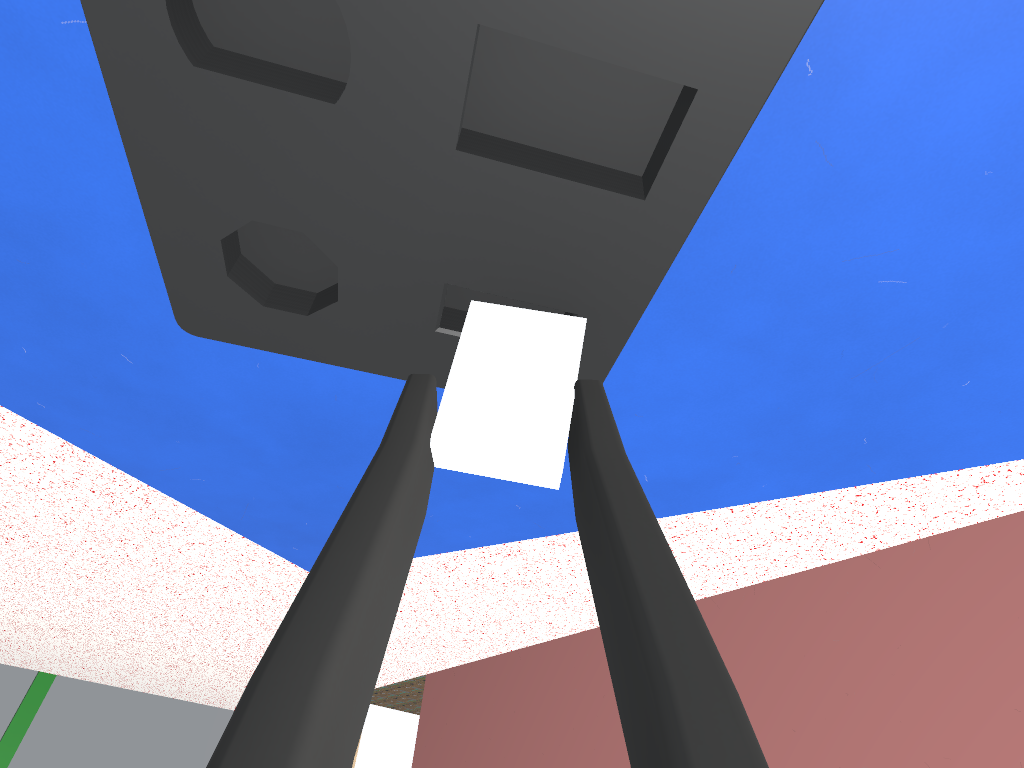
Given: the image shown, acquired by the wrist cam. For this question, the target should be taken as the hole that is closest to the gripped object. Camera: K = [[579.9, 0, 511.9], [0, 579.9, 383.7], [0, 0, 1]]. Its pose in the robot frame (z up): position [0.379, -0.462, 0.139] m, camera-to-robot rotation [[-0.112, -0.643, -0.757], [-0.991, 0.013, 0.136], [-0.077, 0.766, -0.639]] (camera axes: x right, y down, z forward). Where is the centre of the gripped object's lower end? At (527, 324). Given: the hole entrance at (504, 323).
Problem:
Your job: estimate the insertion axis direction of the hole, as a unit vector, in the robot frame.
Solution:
[0.00, 0.00, -1.00]
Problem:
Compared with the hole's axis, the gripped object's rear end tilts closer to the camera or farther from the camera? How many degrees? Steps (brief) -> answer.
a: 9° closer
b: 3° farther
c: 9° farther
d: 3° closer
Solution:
If it were straight, the gripped object would be seen about 44° from end-on
It's seen about 53° from end-on
Its rear end leans 53 - 44 = 9° farther from the camera, so its leading end points closer to the camera
=> c
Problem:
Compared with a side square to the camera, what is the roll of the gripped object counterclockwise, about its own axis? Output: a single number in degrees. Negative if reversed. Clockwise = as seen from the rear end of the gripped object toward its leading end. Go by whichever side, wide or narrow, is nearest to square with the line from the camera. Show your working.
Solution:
Across its leading end, its midline runs from (472, 315) to (584, 333)
Square to the camera, that would run from (472, 311) to (583, 336)
So it's rolled about 6° counterclockwise
=> 6
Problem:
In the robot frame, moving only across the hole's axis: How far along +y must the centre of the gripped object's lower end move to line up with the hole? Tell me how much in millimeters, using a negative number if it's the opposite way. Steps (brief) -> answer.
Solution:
Move right ≈ -6.8 mm, along [-0.18, -0.98, 0.00]
Move farther from the camera ≈ 4.4 mm, along [-0.98, 0.18, 0.00]
y: -6.8 × -0.98 + 4.4 × 0.18 = 7.5 mm
=> 7.5
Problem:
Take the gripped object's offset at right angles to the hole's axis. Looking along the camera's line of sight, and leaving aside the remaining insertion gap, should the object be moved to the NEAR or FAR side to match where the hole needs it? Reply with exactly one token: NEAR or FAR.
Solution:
FAR
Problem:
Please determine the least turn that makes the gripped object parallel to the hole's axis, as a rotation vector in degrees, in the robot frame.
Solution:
[7, 7, 0]
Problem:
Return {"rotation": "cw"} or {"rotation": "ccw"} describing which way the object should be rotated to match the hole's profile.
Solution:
{"rotation": "cw"}
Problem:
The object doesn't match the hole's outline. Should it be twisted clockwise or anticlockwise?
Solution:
clockwise
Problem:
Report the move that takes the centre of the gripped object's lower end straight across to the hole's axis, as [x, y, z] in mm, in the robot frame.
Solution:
[-3.1, 7.5, 0.0]
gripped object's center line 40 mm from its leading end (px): (499, 448)
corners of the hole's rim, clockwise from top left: (447, 286), (573, 316), (555, 355), (438, 329)
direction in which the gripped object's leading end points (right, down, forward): [0.19, -0.83, 0.52]
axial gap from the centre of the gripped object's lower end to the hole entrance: 3.9 mm
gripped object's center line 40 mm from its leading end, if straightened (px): (517, 439)
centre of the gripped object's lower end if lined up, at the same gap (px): (503, 332)
